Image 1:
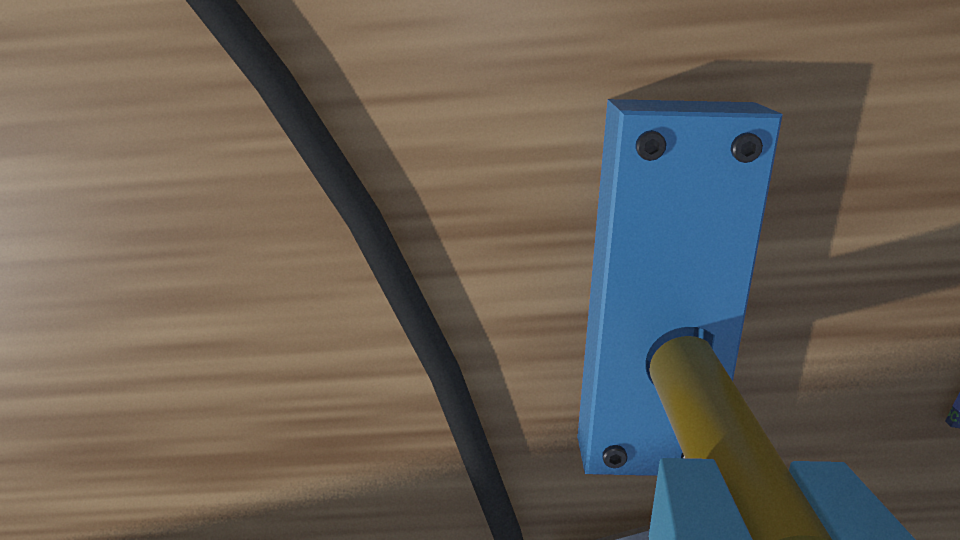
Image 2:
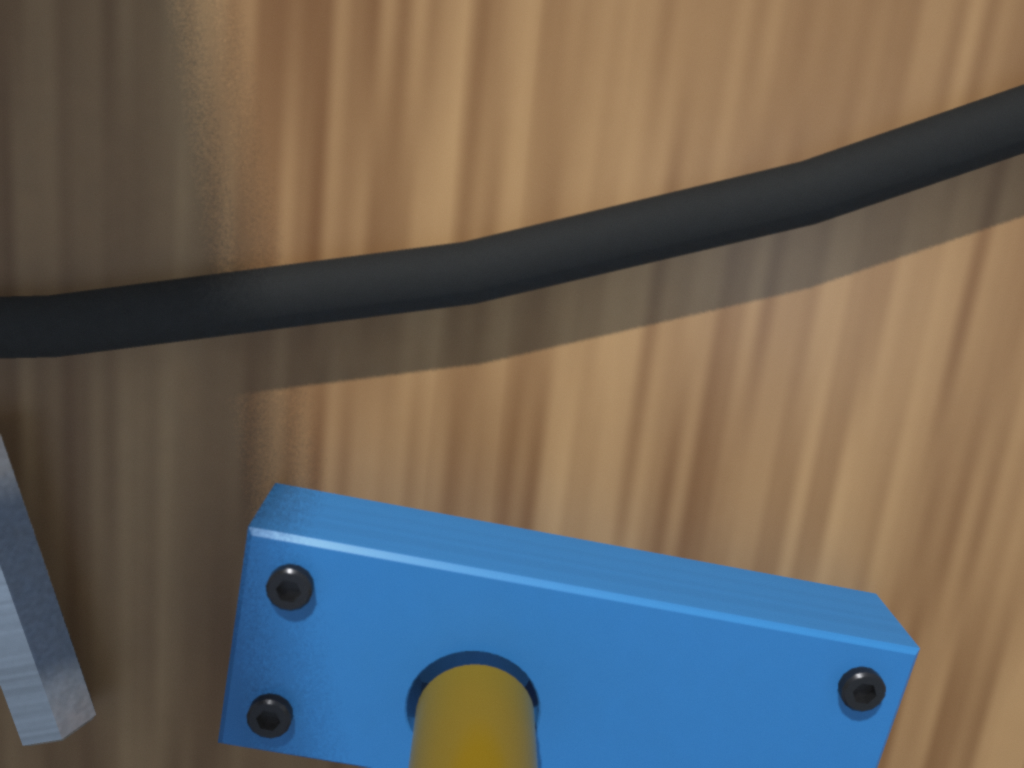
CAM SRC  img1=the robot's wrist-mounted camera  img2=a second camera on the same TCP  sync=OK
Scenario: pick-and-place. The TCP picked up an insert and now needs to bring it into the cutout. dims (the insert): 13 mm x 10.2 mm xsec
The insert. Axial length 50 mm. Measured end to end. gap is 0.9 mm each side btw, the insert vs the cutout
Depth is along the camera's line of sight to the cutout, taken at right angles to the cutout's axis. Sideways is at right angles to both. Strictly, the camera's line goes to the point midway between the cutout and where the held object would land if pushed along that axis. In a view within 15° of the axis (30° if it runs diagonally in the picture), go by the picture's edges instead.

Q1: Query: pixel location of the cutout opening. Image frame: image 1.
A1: [685, 361]
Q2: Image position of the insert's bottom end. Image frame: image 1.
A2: [684, 366]
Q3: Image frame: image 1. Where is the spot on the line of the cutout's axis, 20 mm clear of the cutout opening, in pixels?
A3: [717, 423]
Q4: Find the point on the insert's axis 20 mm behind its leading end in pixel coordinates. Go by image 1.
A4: [717, 429]
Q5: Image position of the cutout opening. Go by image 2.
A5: [472, 711]
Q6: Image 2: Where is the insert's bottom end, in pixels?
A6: [475, 716]
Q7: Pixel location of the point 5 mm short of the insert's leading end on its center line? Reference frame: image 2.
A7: [474, 745]
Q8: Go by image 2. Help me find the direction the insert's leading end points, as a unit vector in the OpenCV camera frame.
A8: [-0.01, -0.27, 0.96]
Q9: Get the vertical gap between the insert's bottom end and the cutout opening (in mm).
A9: 2.1
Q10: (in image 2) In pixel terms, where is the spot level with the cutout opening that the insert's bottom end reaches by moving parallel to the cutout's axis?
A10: [475, 705]
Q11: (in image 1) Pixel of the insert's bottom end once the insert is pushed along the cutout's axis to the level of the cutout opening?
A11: [681, 361]
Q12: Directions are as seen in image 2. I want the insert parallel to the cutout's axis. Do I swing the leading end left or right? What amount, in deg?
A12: 0°
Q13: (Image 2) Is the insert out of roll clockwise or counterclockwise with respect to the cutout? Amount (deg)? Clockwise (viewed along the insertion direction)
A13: 0°
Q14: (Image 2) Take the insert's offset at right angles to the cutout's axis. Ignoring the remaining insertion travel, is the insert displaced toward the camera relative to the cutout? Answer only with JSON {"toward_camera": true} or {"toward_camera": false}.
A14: {"toward_camera": true}
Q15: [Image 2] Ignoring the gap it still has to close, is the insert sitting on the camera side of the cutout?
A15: Yes
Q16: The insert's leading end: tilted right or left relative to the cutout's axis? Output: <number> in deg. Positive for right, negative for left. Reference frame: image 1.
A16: 0
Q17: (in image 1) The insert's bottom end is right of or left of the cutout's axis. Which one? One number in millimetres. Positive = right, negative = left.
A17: -0.6
